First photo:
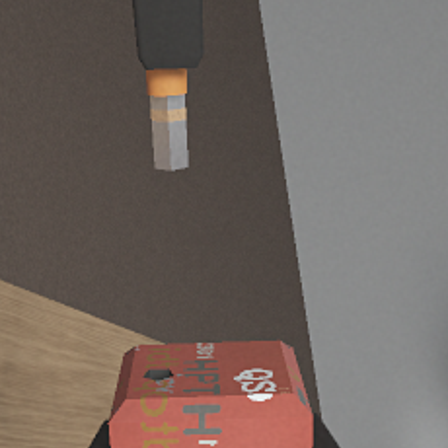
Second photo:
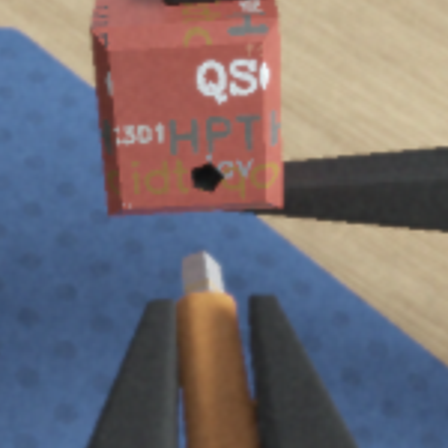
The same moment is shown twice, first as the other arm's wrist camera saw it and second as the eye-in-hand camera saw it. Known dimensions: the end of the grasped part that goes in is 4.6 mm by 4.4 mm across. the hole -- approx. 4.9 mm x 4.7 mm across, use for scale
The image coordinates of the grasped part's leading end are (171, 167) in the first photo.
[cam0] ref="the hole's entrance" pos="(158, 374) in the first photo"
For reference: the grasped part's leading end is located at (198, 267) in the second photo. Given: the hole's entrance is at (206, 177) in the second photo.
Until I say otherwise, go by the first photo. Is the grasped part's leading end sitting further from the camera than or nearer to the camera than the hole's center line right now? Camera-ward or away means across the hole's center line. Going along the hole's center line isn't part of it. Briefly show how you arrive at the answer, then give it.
The first photo: leading end at (171, 167), hole at (158, 374)
The second photo: leading end at (198, 267), hole at (206, 177)
Let g be the gap along the axis, d the offset away from the first photo's camera, and s the offset to the right in the first photo
s ≈ 3.6 mm
In the first photo it looks 28.5 mm out along the axis: 0.91 g + 0.41 d - 0.01 s = 28.5
In the second photo it looks -1.5 mm across the axis (right is positive): -1.0 d - 0.05 s = -1.5
Solving: g = 30.8 mm, d = 1.3 mm
Answer: further
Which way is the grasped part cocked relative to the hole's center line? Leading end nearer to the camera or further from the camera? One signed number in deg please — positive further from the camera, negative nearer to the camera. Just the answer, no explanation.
3
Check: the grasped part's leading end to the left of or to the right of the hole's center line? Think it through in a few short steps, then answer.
Leading end at (171, 167), hole at (158, 374)
Gap along the axis ≈ 30.7 mm
Pushed straight in, it lands at (181, 369)
Its miss has a component of 23.6 px to the right
Scale that way ≈ 6.48 px/mm
Offset = 23.6 / 6.48 = 3.6 mm
Answer: right
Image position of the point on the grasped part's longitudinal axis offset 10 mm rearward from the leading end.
(167, 90)
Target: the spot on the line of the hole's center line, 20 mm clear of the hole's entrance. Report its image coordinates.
(150, 246)
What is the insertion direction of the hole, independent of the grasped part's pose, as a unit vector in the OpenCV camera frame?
[0.04, 0.91, 0.42]
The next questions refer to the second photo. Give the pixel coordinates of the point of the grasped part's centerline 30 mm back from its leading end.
(219, 426)
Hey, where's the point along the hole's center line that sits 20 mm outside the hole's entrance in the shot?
(210, 247)
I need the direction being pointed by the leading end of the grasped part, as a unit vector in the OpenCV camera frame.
[-0.04, -0.49, 0.87]
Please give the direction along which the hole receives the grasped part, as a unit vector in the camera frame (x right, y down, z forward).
[0.01, -0.49, 0.87]
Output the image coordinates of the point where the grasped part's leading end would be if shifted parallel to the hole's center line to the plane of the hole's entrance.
(194, 155)
